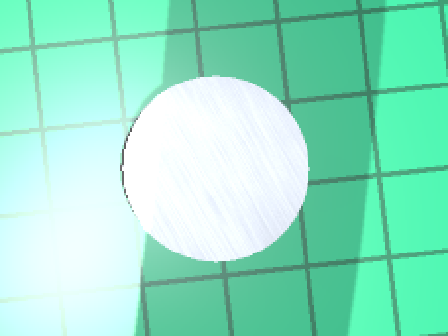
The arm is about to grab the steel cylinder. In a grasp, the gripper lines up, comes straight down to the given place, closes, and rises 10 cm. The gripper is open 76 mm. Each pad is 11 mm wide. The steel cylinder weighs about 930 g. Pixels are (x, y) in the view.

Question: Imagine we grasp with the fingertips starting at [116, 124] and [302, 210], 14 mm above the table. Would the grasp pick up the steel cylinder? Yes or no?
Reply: Yes
